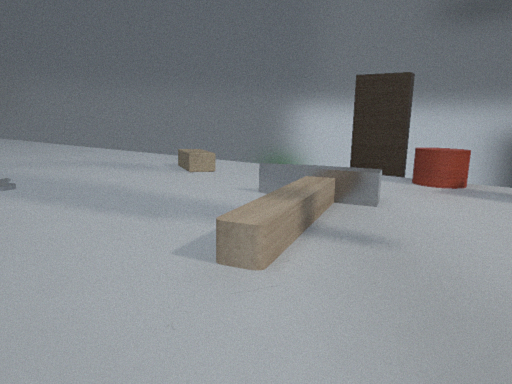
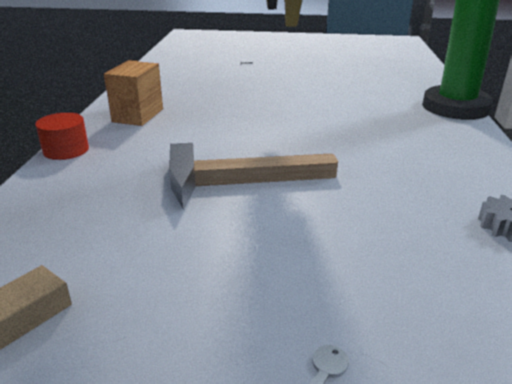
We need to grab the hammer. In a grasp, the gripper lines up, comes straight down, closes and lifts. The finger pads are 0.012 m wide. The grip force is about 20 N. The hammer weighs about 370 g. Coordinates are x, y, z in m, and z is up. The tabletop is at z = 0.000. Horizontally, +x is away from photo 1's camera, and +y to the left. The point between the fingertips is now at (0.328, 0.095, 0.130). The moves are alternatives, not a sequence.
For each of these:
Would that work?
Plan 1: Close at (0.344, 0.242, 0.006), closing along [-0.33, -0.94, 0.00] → No
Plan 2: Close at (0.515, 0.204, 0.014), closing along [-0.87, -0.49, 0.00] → No
